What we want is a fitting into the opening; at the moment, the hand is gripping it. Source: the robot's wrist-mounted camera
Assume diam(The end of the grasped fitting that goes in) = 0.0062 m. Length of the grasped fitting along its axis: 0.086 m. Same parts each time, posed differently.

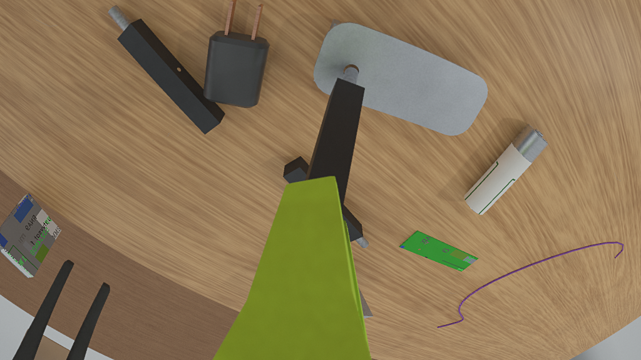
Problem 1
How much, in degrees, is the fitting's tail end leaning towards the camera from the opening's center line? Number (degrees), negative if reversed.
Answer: -12

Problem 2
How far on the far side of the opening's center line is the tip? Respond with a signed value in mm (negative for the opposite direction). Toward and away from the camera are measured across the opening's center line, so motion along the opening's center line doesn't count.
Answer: 0.0

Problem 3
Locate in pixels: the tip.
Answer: [351, 72]

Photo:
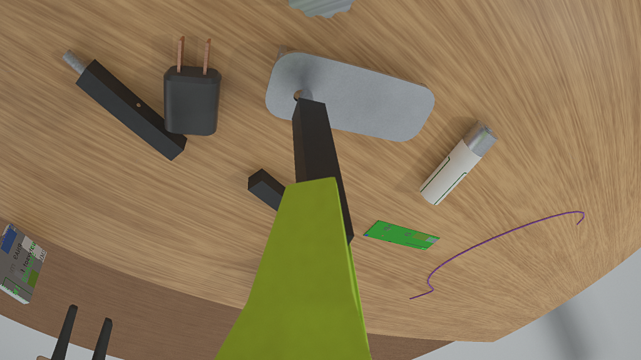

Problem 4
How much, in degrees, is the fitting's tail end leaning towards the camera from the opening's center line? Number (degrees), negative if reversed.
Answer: 1

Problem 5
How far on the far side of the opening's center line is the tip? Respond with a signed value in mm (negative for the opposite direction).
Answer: -0.3

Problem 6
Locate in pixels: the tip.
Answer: [306, 95]

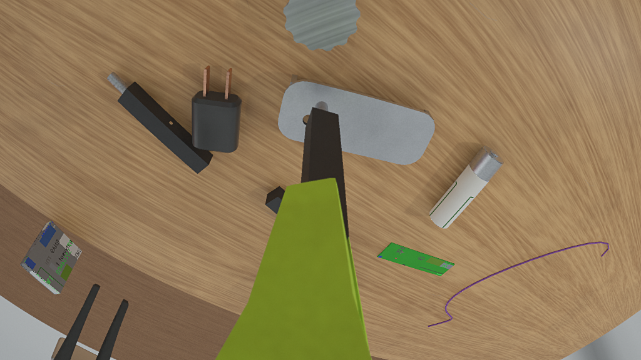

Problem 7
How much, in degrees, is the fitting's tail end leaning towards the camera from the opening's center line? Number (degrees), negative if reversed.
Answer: 0

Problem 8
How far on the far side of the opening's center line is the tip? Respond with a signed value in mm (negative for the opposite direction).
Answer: -14.1

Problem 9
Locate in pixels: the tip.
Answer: [321, 106]

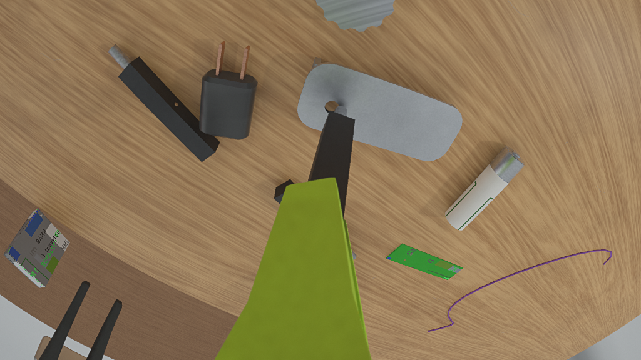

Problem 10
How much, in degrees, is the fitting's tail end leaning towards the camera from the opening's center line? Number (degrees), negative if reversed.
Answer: 2

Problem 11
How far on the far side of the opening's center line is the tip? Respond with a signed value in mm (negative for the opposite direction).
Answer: 1.2

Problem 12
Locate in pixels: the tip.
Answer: [341, 111]

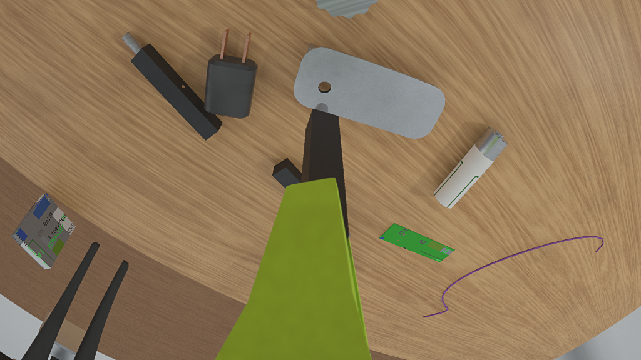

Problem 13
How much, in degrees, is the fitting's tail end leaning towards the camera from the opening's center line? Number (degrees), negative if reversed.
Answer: 0

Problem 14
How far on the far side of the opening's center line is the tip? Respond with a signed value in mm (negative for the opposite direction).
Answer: 1.8

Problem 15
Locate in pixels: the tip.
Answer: [321, 108]

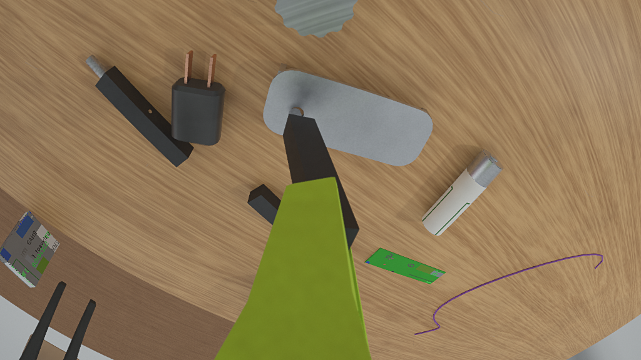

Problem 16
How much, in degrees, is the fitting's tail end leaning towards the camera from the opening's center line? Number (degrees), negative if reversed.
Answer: 5

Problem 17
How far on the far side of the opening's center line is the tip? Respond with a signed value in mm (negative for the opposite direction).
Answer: -0.6

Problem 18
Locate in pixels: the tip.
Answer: [294, 113]
